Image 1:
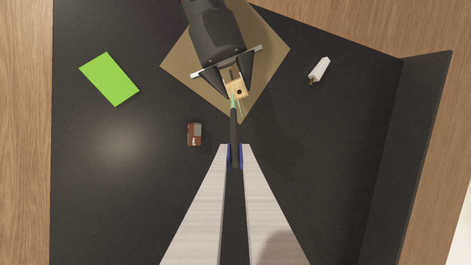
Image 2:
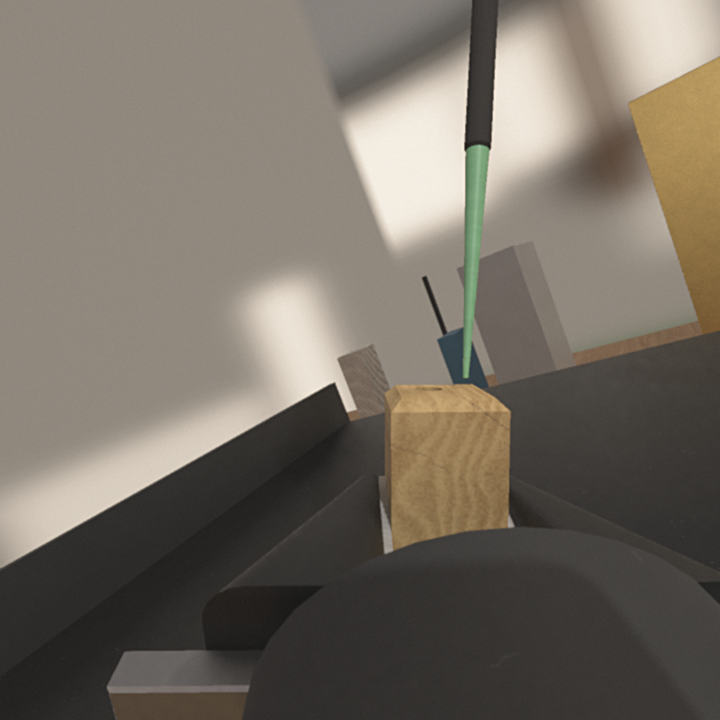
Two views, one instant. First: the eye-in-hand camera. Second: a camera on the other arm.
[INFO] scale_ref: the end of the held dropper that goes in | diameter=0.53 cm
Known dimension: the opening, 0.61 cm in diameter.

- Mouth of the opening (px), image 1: (239, 92)
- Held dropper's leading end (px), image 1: (232, 91)
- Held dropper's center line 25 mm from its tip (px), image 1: (233, 99)
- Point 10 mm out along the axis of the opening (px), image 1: (239, 93)
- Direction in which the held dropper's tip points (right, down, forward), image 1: [-0.02, -0.51, 0.86]
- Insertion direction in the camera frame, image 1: [-0.02, -0.29, 0.96]
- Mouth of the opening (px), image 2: (428, 388)
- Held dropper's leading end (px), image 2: (465, 377)
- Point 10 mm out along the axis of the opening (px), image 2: (428, 343)
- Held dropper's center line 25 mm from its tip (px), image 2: (471, 263)
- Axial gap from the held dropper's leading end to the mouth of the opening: 2.9 mm
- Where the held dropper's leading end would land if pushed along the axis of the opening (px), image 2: (465, 391)
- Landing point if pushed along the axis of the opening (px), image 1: (232, 91)
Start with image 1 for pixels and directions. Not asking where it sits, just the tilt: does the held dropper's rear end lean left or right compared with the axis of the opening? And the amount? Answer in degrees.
0 deg
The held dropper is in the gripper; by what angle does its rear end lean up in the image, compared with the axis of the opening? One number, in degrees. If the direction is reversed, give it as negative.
-13
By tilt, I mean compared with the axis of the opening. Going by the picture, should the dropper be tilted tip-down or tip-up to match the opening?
tip-down
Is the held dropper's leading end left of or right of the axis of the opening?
Left
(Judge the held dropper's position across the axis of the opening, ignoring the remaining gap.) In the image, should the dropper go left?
No
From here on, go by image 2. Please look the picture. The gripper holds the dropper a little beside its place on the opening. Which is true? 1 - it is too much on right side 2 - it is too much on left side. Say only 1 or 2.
1
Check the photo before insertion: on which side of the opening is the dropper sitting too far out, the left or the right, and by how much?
The right, 7.9 mm
